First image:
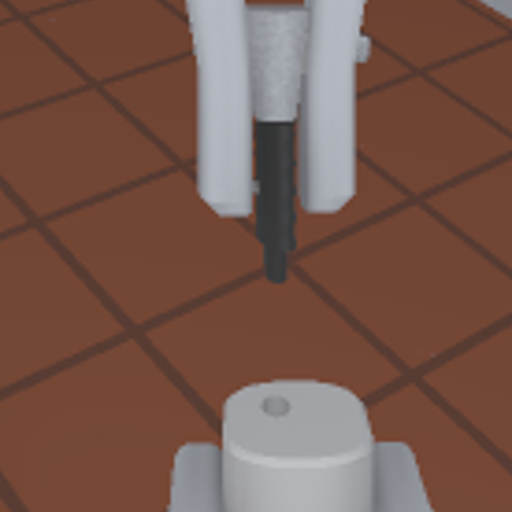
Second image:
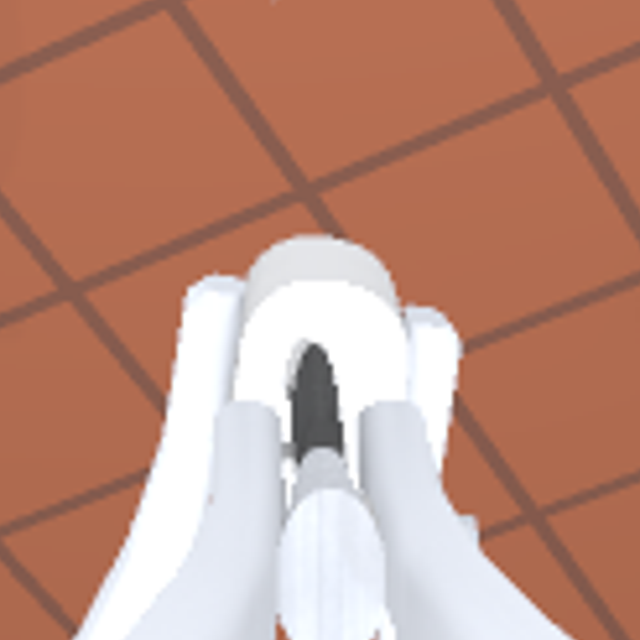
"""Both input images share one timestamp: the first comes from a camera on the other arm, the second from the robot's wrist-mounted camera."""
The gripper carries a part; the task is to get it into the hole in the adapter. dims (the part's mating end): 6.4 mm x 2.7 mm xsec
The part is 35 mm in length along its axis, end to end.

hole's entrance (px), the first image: (276, 406)
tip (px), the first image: (275, 277)
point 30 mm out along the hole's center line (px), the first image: (275, 168)
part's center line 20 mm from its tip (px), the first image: (274, 122)
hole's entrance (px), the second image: (301, 372)
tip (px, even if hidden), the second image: (313, 399)
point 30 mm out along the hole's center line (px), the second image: (312, 502)
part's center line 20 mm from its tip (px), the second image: (322, 492)
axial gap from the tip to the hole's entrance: 15.3 mm
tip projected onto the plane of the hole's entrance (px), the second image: (307, 340)
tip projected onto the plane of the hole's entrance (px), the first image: (276, 396)
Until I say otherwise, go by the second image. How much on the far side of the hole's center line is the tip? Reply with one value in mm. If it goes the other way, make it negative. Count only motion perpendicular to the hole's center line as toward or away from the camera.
-3.2
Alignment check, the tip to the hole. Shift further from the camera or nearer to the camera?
further
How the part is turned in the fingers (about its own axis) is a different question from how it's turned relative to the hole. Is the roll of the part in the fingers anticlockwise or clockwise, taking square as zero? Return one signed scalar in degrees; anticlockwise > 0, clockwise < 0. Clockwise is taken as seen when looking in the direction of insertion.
0
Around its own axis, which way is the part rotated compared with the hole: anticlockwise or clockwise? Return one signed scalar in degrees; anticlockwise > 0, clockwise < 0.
9
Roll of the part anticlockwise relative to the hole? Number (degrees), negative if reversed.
9
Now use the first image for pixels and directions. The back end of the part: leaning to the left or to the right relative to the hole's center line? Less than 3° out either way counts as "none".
none
